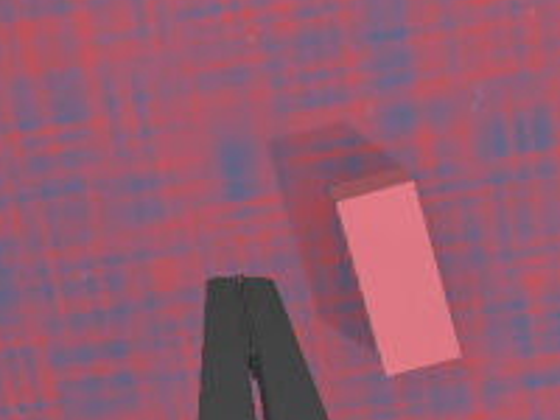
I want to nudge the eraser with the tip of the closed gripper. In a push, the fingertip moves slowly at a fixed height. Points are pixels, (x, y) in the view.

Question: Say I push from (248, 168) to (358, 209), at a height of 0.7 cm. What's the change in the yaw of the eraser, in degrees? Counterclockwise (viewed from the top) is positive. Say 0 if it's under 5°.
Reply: -16
